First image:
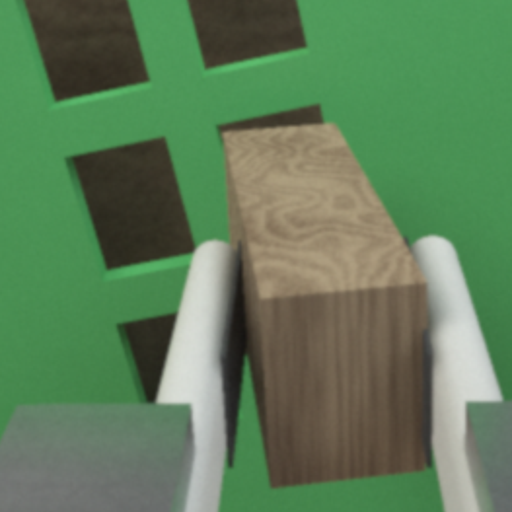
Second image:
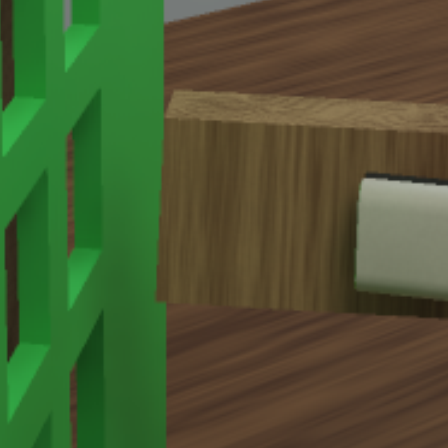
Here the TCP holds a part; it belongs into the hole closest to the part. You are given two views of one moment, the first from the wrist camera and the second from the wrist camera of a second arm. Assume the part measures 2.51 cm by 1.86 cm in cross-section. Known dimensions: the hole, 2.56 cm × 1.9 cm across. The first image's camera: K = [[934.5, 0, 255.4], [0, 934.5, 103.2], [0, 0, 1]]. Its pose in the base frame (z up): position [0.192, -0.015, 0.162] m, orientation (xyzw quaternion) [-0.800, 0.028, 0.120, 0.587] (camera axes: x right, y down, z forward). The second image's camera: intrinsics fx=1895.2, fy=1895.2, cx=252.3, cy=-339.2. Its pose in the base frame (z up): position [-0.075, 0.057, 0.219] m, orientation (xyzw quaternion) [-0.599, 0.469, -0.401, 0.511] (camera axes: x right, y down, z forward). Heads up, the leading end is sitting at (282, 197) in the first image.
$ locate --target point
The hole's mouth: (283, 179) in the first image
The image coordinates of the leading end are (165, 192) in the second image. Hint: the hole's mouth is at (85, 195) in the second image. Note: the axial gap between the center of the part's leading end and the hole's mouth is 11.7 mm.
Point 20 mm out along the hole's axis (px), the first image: (283, 226)
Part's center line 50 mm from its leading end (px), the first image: (339, 366)
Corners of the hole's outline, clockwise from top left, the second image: (100, 85), (102, 249), (68, 312), (66, 137)
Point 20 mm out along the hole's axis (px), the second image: (222, 206)
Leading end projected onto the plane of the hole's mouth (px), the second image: (85, 186)
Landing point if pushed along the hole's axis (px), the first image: (282, 172)
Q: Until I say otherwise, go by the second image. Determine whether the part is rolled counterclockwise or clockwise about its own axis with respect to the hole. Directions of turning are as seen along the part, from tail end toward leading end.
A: Clockwise
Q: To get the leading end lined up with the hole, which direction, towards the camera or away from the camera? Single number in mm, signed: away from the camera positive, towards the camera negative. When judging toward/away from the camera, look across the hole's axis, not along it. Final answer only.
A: +0.5
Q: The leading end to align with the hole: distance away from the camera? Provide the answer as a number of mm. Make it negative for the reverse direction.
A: +0.5
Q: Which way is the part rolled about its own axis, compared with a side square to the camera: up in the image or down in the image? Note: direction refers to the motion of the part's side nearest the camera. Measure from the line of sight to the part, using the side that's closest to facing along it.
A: Down
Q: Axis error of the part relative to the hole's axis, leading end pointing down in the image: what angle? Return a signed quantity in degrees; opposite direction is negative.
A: +1
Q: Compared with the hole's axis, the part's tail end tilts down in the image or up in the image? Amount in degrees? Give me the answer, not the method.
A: Up, 1 degree
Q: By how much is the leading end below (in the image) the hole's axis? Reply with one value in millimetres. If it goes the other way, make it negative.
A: -1.3
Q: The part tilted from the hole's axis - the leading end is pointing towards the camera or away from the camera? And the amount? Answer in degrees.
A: Towards, 8 degrees
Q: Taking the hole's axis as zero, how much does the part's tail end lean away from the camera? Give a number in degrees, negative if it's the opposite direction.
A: +8
